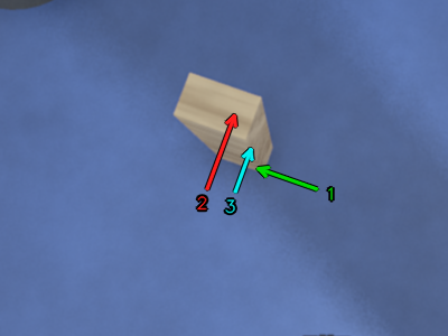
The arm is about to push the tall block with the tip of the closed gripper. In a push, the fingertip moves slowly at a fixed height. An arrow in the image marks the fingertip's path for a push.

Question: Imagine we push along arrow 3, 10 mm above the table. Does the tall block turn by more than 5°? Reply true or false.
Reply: true
